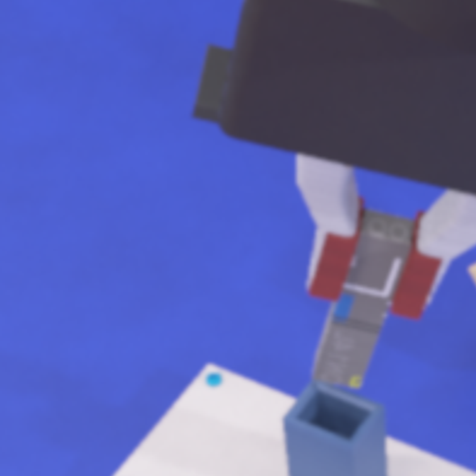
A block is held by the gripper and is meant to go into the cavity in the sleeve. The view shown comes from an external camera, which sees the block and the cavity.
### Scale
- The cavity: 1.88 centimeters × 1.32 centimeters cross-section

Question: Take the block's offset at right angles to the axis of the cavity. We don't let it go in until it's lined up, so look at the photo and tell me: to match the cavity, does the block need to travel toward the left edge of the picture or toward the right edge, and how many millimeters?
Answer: Toward the left edge, 2.0 mm
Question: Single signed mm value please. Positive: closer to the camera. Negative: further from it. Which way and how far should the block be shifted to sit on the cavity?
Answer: 10.1
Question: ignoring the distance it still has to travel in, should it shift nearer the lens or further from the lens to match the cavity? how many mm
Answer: nearer the lens, 10.1 mm
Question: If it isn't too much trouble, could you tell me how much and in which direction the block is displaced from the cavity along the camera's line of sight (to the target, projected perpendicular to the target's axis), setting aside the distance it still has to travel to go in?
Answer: 10.1 mm away from the camera
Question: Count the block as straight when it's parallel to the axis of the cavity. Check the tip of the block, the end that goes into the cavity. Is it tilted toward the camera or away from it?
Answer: Away from it
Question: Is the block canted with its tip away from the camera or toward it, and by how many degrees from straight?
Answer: Tip away from the camera, 9.1°
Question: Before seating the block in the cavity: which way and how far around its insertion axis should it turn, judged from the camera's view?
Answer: clockwise 24.1°
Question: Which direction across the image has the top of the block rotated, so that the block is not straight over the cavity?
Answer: Right
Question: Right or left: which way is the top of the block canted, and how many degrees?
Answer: Right, 13.4 degrees
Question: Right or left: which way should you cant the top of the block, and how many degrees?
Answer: Left, 13.4 degrees
